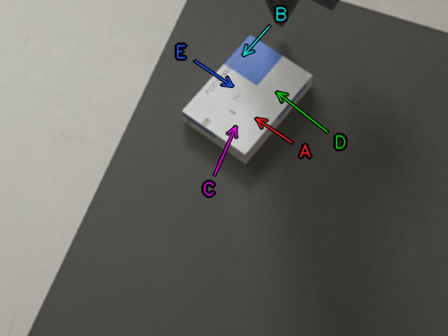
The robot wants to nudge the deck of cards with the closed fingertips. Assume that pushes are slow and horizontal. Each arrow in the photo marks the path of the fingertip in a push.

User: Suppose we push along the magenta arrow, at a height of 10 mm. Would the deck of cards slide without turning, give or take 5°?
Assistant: Yes.
